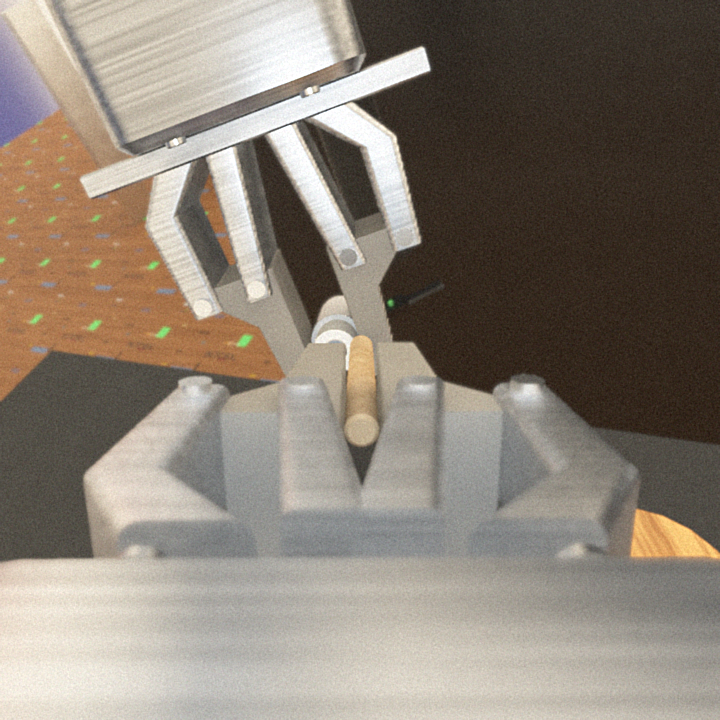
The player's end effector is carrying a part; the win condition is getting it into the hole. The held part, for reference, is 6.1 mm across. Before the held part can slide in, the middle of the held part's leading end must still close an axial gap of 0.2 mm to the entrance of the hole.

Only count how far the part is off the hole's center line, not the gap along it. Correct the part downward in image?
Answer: Yes
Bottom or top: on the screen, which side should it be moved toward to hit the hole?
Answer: bottom
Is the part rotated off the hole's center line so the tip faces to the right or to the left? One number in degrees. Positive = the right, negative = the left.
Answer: 0
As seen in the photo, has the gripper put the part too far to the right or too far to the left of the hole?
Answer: It has put it too far to the right.
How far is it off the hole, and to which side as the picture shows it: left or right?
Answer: 7.1 mm to the right
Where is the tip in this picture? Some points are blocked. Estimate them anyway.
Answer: (361, 345)
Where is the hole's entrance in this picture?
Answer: (335, 352)
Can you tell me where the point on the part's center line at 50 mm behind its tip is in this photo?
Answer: (361, 412)
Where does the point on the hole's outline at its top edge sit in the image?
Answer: (335, 340)
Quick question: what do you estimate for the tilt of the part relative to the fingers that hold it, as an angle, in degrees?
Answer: 0°
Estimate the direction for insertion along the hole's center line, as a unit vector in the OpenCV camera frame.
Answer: [0.01, -0.25, 0.97]
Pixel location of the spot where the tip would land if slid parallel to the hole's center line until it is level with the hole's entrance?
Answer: (361, 345)
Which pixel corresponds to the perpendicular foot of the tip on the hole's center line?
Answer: (335, 352)
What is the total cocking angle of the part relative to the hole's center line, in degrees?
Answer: 1°
